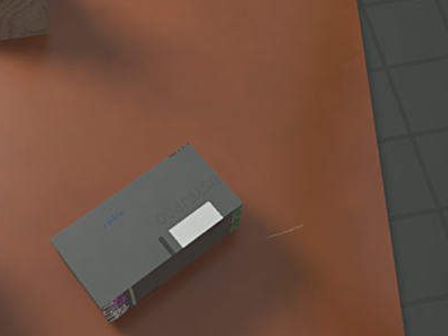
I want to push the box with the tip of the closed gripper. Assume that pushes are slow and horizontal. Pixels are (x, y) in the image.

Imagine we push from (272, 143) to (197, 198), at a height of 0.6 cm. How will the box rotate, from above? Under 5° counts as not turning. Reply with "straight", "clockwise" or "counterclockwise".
straight
